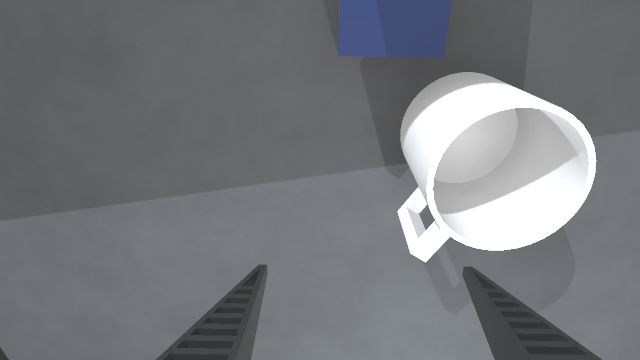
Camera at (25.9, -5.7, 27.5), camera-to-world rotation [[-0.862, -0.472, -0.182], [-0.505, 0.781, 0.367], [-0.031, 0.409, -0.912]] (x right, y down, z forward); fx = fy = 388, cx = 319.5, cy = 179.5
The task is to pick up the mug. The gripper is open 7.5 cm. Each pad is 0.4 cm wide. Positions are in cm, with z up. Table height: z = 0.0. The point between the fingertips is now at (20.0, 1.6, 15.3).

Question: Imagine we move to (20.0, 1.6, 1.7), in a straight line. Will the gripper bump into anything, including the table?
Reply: Yes

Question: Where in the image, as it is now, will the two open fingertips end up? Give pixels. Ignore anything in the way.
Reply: (297, 150) and (403, 150)

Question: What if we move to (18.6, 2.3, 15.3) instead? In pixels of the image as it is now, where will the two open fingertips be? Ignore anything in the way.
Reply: (292, 295) and (481, 298)

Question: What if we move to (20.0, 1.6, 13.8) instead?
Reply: (272, 247) and (452, 249)
